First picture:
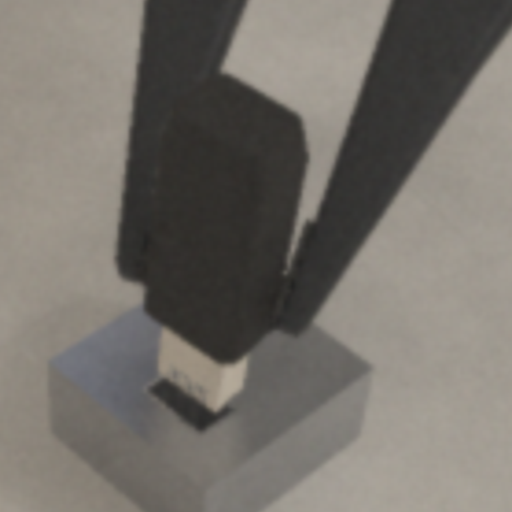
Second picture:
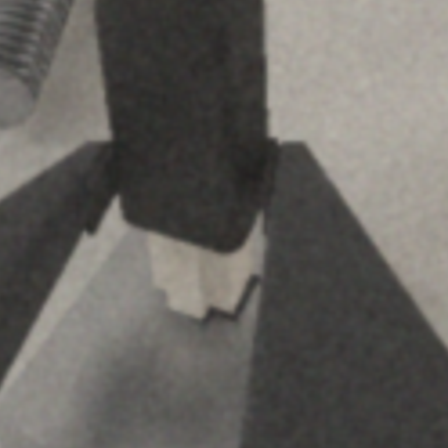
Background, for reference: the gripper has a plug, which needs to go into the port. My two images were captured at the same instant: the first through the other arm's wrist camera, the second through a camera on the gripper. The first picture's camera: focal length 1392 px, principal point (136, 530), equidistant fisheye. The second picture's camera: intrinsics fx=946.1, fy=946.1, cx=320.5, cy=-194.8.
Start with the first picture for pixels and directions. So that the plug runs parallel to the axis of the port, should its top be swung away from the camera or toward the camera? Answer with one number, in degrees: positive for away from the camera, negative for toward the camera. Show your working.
If it were straight, the plug would be seen about 44° from end-on
It's seen about 38° from end-on
Its top leans 44 - 38 = 6° toward the camera, so its lower end points away from the camera
So: 6
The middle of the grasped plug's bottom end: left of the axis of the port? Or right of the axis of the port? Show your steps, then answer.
Lower end at (199, 379), port at (189, 399)
Gap along the axis ≈ 3.0 mm
Pushed straight in, it lands at (198, 393)
Its miss has a component of 8.4 px right
Scale that way ≈ 6.41 px/mm
Offset = 8.4 / 6.41 = 1.3 mm
So: right
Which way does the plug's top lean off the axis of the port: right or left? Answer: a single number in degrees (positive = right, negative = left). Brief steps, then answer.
Lower end at (199, 379)
50 mm back along its center line: (234, 140)
If it were straight, that would be at (221, 113)
The difference has a component of 15.5 px right
At about 7.79 px/mm, that's 15.5 / 7.79 = 2.0 mm
Its top leans asin(2.0 / 50) = 2° that way, so its lower end points left
So: 2
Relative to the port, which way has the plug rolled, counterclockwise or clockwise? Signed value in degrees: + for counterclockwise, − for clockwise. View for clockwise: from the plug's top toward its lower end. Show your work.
Across its lower end, its midline runs from (170, 359) to (229, 400)
Matched to the port, that would run from (174, 357) to (226, 403)
So it's rolled about 7° counterclockwise
So: 7
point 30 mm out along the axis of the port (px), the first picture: (200, 253)
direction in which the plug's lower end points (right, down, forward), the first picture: [-0.05, 0.52, 0.85]
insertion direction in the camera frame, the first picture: [-0.02, 0.61, 0.79]
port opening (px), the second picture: (211, 279)
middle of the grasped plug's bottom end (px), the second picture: (203, 279)
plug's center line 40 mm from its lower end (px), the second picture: (184, 54)
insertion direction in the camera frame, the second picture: [-0.07, 0.84, 0.53]
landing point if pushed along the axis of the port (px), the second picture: (203, 292)
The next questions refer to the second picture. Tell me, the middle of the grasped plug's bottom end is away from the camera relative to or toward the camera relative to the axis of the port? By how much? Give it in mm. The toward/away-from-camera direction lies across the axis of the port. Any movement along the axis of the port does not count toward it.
toward, 1.8 mm
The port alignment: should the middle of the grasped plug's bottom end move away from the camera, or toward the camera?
away
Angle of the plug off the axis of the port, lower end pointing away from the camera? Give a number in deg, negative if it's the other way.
-6
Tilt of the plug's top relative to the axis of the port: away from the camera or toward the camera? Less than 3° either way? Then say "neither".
away
